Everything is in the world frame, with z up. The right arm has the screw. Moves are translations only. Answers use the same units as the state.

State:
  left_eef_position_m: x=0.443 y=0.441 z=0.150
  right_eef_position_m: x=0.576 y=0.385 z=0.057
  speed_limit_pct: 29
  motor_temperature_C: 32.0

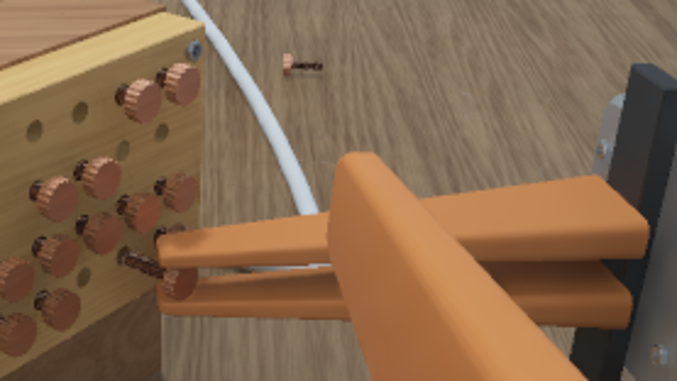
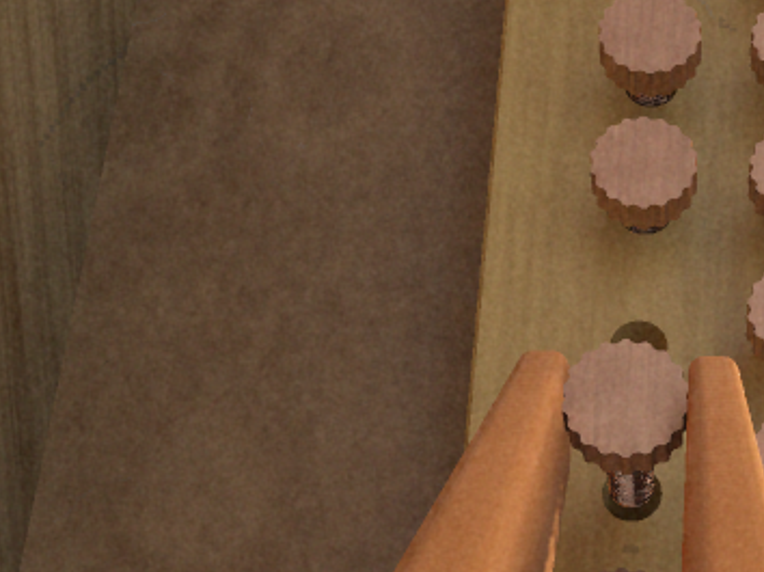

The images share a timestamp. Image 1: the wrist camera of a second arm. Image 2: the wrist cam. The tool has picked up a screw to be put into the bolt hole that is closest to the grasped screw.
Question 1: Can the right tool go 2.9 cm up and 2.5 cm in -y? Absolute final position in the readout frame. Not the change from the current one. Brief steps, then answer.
Now at x=0.576 y=0.385 z=0.057
Move by x=0.000 y=-0.025 z=0.029
x: 0.576 + 0.000 = 0.576
y: 0.385 - 0.025 = 0.360
z: 0.057 + 0.029 = 0.086
Final answer: x=0.576 y=0.360 z=0.086
